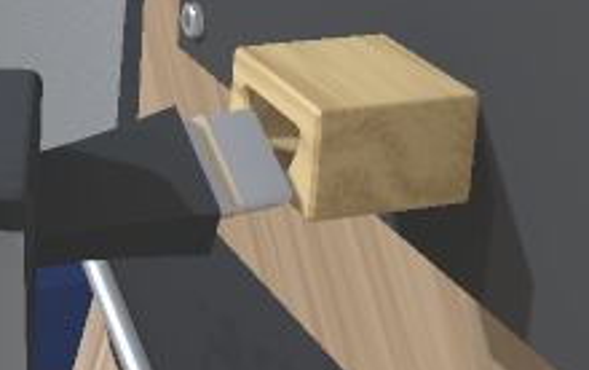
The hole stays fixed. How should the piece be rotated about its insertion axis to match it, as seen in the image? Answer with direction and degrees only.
counterclockwise 29 degrees
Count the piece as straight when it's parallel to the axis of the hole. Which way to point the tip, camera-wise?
Away from the camera.
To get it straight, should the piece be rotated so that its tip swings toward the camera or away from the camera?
Away from the camera
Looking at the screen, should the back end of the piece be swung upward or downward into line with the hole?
upward
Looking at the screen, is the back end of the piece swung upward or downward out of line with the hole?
downward
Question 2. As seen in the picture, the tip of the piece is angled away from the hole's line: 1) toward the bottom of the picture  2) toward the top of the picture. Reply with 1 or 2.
2
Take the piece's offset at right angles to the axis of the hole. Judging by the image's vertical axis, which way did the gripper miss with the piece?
Down
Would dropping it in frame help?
No
